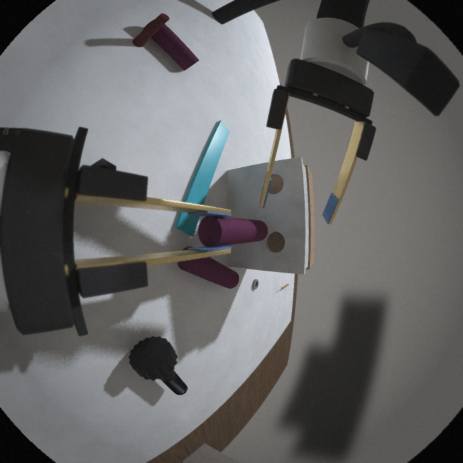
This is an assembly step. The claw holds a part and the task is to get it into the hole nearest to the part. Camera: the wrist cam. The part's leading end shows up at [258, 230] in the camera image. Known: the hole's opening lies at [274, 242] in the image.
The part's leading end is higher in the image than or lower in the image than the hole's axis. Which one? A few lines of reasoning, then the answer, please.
Tip at [258, 230], hole at [274, 242]
Gap along the axis ≈ 10.8 mm
Pushed straight in, it lands at [261, 230]
Its miss has a component of 12.5 px up in the image
Scale that way ≈ 0.74 px/mm
Offset = 12.5 / 0.74 = 16.9 mm
Answer: Higher
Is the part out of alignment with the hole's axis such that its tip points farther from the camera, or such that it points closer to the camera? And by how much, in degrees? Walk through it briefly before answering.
If it were straight, the part would be seen about 26° from end-on
It's seen about 26° from end-on
Its tail end leans 26 - 26 = 0°
Answer: 0 deg
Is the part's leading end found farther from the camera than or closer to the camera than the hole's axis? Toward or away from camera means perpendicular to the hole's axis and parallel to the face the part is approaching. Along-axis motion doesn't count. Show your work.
Tip at [258, 230], hole at [274, 242]
Gap along the axis ≈ 10.8 mm
Pushed straight in, it lands at [261, 230]
Its miss has a component of 12.4 px farther from the camera
Scale that way ≈ 0.68 px/mm
Offset = 12.4 / 0.68 = 18.2 mm
Answer: Farther
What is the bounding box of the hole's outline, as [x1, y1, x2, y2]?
[265, 231, 284, 252]
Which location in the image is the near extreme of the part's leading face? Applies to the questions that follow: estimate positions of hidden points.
[267, 229]
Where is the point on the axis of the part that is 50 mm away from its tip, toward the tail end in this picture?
[237, 231]
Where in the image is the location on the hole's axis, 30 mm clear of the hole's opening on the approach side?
[265, 243]
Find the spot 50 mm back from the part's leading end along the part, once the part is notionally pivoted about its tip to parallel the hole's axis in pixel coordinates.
[237, 230]
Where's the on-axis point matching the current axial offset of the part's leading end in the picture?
[271, 242]
